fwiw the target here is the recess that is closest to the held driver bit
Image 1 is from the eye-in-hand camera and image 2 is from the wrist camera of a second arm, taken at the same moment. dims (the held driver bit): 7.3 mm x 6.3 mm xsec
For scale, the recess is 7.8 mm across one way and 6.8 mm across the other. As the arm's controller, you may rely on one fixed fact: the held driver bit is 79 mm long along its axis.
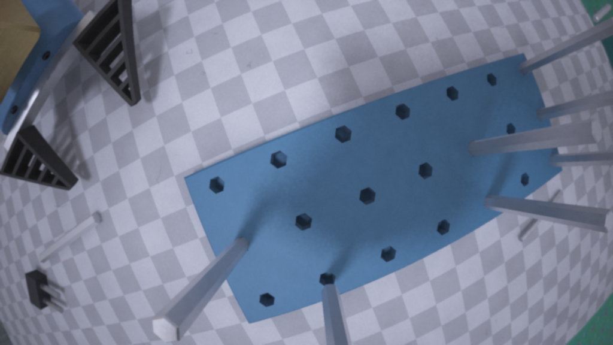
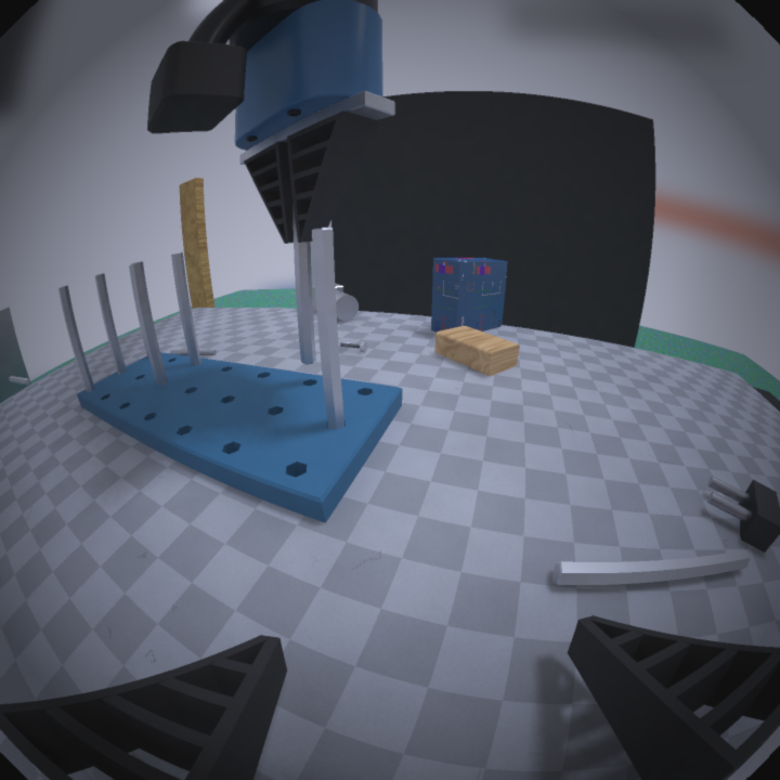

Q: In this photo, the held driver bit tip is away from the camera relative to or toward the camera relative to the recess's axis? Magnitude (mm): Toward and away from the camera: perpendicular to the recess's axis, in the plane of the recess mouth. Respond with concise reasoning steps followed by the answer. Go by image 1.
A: Image 1: leading end at (329, 290), recess at (327, 279)
Image 2: leading end at (308, 362), recess at (309, 382)
Let g be the gap along the axis, d the offset away from image 1's camera, and s the offset to the right in image 1
s ≈ 0.1 mm
In image 1 it looks 4.9 mm out along the axis: 0.39 g + 0.92 d = 4.9
In image 2 it looks 9.6 mm out along the axis: 0.91 g + 0.3 d + 0.3 s = 9.6
Solving: g = 10.2 mm, d = 1.0 mm
Final answer: away, 1.0 mm
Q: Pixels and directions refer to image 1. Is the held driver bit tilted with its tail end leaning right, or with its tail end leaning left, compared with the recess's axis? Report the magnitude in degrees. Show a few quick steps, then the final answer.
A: Leading end at (329, 290)
30 mm back along its center line: (337, 332)
If it were straight, that would be at (337, 330)
The difference has a component of 0.9 px left
At about 3.28 px/mm, that's 0.9 / 3.28 = 0.3 mm
Its tail end leans asin(0.3 / 30) = 1° that way, so its leading end points right
Final answer: left, 1°
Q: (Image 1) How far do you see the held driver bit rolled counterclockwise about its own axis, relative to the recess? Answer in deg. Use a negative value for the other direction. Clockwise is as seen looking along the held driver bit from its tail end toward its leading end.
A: -22
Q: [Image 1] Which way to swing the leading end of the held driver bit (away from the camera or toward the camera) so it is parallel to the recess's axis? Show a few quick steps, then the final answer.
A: Leading end at (329, 290)
30 mm back along its center line: (337, 332)
If it were straight, that would be at (337, 330)
The difference has a component of 2.1 px away from the camera
At about 2.56 px/mm, that's 2.1 / 2.56 = 0.8 mm
Its tail end leans asin(0.8 / 30) = 2° that way, so its leading end points toward the camera
Final answer: away
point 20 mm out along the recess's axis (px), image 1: (331, 299)
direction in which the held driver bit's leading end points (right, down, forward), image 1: [0.00, -0.03, 1.00]
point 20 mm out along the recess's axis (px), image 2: (305, 343)
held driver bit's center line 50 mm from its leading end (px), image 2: (302, 254)
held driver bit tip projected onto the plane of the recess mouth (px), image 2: (310, 381)
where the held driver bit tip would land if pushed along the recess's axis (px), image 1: (328, 281)
